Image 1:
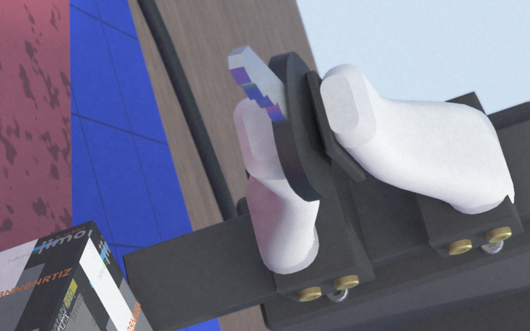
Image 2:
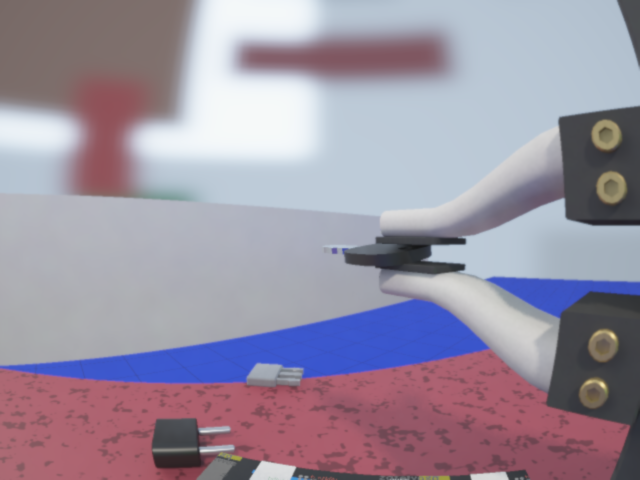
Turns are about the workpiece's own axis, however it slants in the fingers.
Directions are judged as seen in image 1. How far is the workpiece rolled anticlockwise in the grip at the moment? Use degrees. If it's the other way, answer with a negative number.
-8

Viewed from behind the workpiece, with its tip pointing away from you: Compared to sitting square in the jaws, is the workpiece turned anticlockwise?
Yes

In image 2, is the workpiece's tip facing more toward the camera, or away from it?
Away

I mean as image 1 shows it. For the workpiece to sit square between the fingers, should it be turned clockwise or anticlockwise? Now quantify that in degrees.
Anticlockwise, 8°
